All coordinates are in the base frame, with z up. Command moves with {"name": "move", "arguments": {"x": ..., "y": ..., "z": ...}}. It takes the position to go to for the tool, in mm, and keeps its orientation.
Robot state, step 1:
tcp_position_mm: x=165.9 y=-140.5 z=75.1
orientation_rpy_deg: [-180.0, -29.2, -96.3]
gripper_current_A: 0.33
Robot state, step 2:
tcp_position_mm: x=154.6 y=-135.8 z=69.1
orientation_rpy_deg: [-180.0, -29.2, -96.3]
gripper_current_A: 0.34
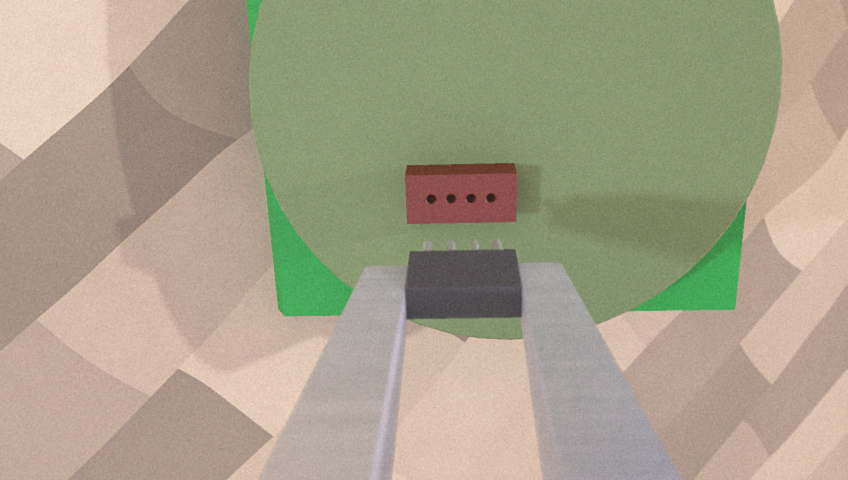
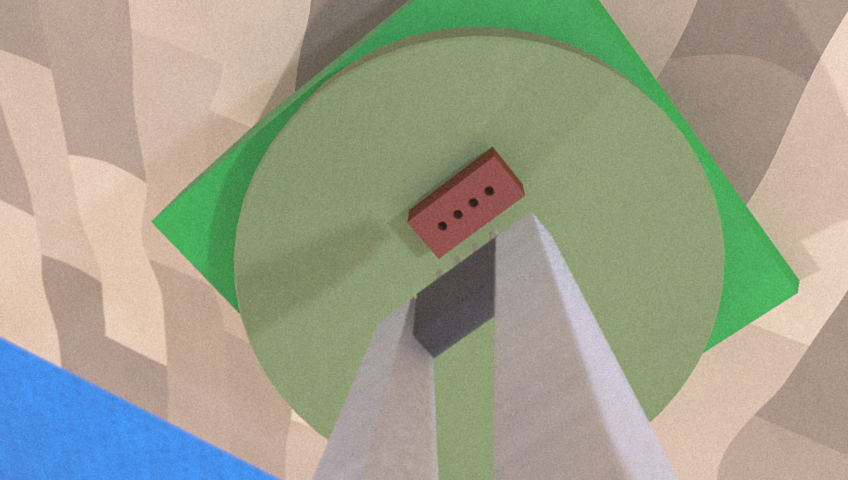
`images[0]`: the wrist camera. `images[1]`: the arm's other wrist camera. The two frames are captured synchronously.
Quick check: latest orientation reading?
[-180.0, -29.2, -96.3]
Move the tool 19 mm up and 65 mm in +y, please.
{"name": "move", "arguments": {"x": 154.6, "y": -70.8, "z": 88.1}}
